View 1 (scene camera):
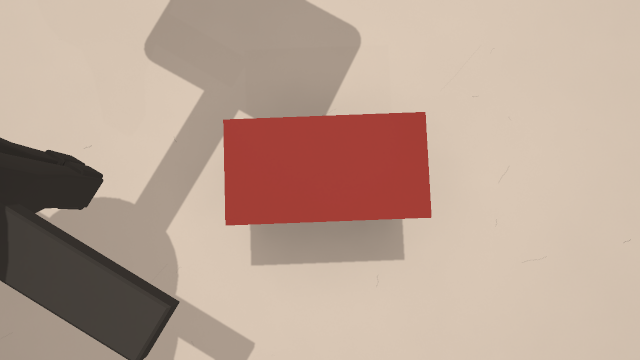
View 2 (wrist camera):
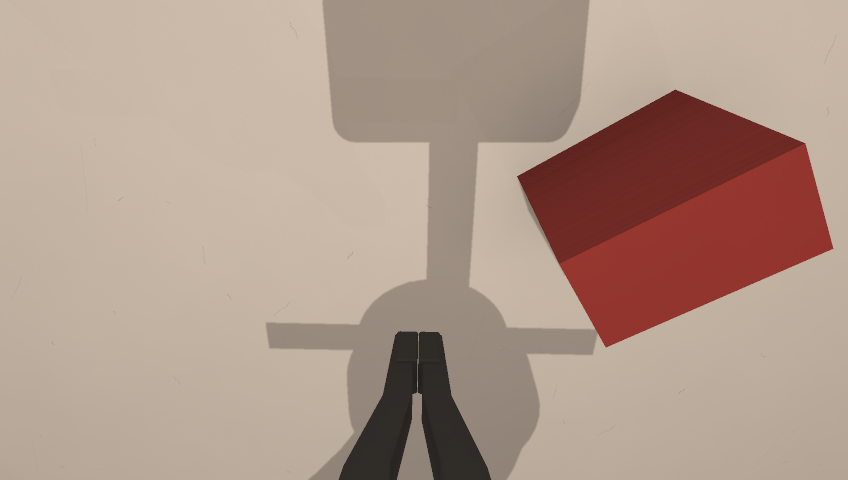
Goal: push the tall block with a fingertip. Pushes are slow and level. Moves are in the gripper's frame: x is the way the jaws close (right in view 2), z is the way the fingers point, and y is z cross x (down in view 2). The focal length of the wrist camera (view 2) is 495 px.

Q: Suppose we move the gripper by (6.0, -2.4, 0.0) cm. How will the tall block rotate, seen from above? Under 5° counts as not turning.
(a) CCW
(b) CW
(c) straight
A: a
